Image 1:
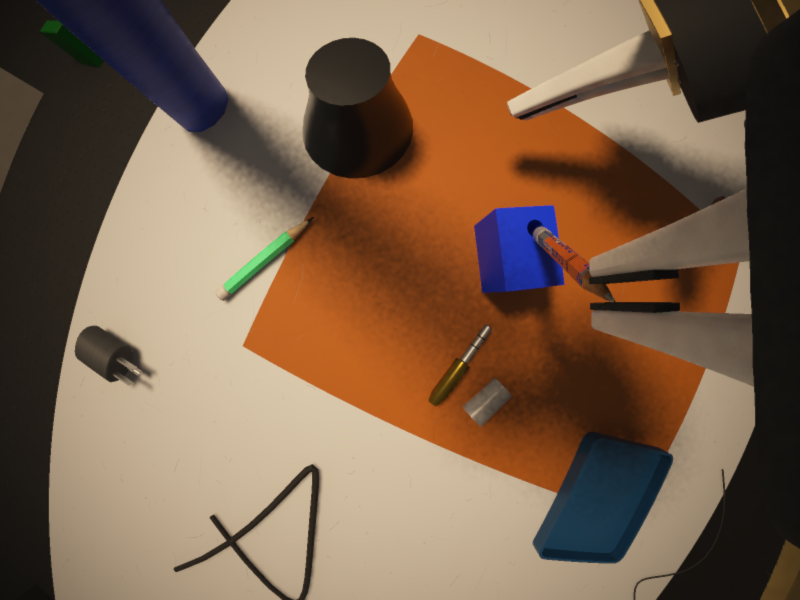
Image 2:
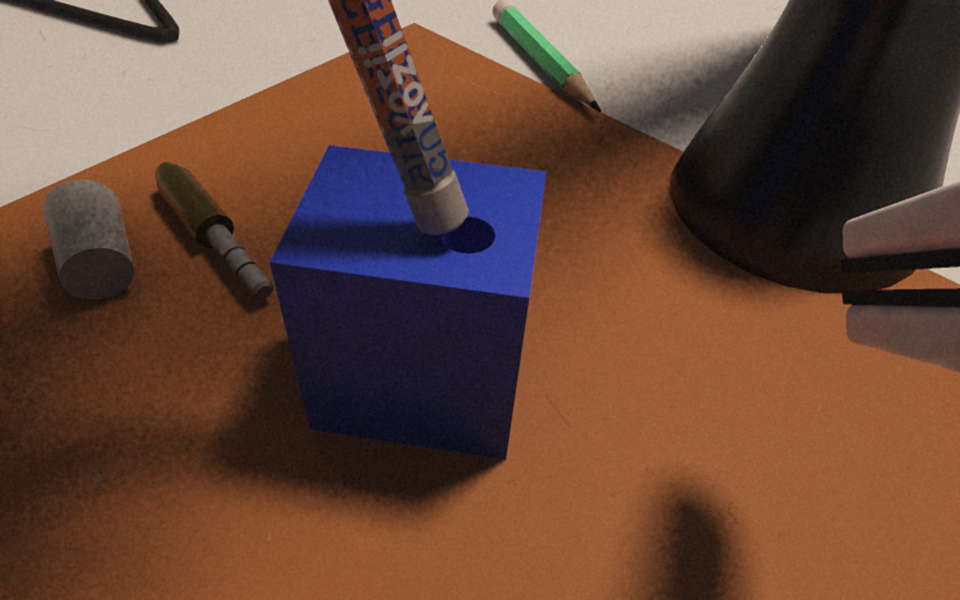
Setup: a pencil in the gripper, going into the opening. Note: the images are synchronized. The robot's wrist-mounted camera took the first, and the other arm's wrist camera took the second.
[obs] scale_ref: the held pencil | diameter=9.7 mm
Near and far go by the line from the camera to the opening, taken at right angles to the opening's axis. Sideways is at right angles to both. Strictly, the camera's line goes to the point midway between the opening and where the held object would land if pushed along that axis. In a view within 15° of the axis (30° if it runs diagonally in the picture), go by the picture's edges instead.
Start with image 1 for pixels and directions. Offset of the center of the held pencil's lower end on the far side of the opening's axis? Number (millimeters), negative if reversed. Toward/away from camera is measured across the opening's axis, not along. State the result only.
0.0
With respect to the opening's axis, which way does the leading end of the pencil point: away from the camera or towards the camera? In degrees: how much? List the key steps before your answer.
Leading end at (540, 234)
50 mm back along its center line: (570, 260)
If it were straight, that would be at (583, 217)
The difference has a component of 23.8 px towards the camera
At about 1.92 px/mm, that's 23.8 / 1.92 = 12.4 mm
Its back end leans asin(12.4 / 50) = 14° that way, so its leading end points away from the camera
So: 14° away
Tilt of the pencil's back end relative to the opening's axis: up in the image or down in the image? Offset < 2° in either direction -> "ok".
down
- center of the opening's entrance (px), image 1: (535, 228)
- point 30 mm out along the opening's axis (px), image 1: (557, 218)
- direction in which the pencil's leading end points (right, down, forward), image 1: [0.08, -0.38, 0.92]
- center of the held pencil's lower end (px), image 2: (444, 223)
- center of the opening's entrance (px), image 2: (467, 234)
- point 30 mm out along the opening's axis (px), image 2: (473, 90)
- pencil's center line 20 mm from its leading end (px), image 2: (406, 122)
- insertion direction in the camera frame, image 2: [-0.03, 0.68, 0.73]
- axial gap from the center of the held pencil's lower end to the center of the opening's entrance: 3.2 mm
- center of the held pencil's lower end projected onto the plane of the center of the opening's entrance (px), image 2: (444, 236)
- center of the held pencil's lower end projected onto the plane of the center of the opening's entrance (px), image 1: (538, 235)
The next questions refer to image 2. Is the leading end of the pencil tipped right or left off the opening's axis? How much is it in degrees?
20° right
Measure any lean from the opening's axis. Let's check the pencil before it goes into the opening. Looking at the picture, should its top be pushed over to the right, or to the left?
Right
